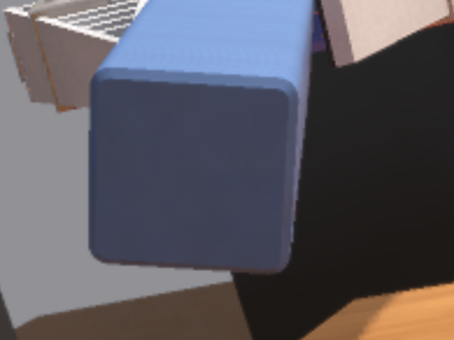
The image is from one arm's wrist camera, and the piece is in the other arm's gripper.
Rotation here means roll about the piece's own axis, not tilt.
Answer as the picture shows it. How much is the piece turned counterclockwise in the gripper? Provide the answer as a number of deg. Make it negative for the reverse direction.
-16.3
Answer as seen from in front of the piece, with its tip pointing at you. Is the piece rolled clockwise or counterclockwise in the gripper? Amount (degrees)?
clockwise, 16.3°
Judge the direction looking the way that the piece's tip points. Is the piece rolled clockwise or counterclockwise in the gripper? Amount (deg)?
counterclockwise, 16.3°
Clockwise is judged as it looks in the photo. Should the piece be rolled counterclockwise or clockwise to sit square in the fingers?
counterclockwise
